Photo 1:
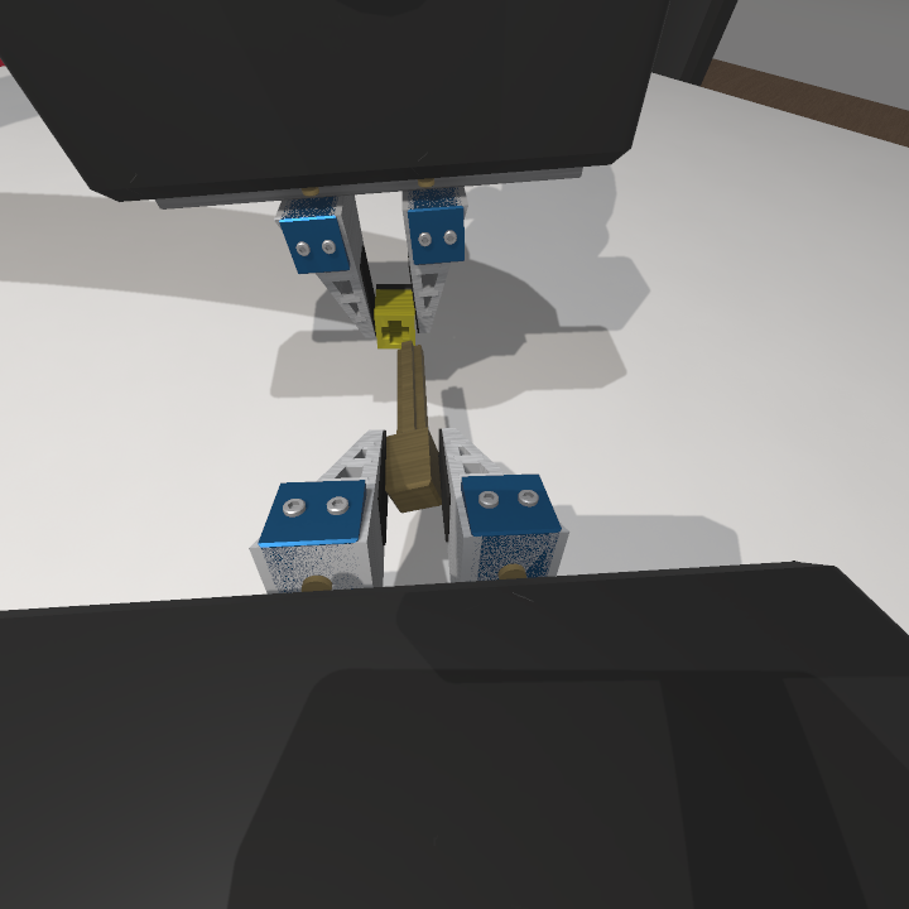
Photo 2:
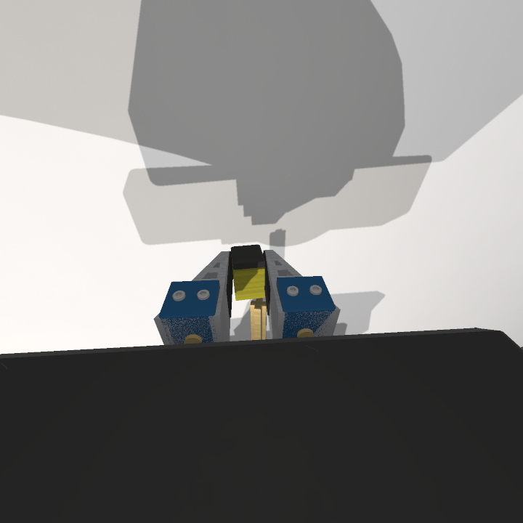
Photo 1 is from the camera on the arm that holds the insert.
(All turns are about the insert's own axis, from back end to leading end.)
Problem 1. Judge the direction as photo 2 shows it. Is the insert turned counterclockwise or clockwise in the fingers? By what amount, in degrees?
17° clockwise
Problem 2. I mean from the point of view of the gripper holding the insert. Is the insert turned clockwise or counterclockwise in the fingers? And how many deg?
17° counterclockwise
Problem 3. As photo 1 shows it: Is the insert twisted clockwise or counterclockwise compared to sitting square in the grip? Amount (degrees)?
17° counterclockwise
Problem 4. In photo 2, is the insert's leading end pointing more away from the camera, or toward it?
Toward
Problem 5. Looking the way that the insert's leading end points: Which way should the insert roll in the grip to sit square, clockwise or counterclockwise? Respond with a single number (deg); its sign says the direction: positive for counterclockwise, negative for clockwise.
-17
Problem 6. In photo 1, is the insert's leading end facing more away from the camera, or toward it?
Away
